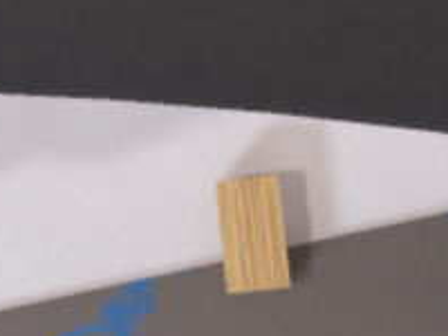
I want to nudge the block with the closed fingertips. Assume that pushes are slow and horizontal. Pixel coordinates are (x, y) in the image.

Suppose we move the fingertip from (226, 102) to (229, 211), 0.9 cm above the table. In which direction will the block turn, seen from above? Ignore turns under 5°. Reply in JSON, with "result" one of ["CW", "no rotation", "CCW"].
{"result": "CCW"}
